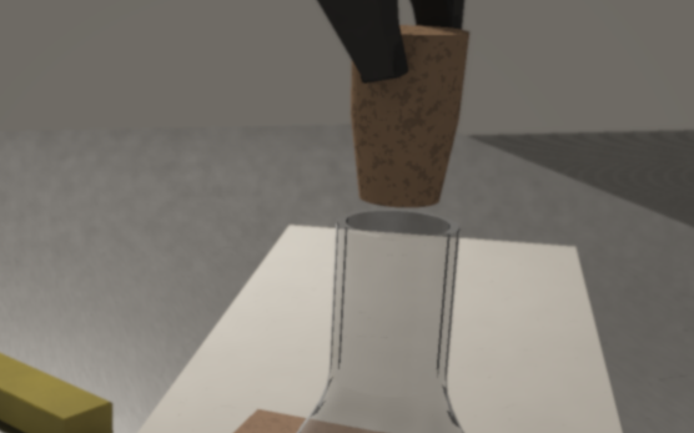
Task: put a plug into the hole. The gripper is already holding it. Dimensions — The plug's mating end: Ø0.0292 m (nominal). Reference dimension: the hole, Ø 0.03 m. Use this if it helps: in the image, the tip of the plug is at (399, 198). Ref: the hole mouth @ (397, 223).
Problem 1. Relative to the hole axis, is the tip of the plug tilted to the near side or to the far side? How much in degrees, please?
0°
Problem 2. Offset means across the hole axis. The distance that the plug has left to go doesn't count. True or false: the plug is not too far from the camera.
True
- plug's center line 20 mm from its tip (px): (404, 126)
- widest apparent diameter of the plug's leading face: 80 px
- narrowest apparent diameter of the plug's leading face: 18 px
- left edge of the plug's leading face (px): (359, 196)
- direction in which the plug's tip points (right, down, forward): [-0.03, 0.94, 0.33]
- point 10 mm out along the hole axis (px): (400, 189)
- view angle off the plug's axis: 77°
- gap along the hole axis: 9.0 mm
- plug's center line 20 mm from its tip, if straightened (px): (404, 126)
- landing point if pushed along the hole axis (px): (397, 229)
